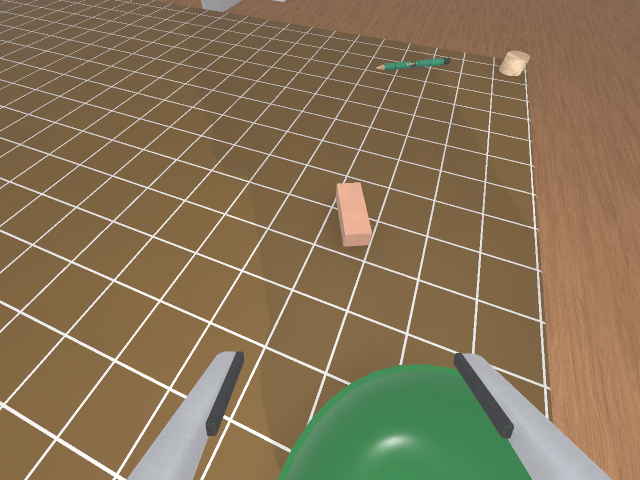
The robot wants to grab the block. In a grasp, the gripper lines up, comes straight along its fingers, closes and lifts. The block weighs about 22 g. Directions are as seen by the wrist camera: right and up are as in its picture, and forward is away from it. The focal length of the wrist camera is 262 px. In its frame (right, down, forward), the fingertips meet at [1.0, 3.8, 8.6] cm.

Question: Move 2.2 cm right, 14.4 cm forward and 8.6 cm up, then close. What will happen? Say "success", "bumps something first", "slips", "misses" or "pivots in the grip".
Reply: misses
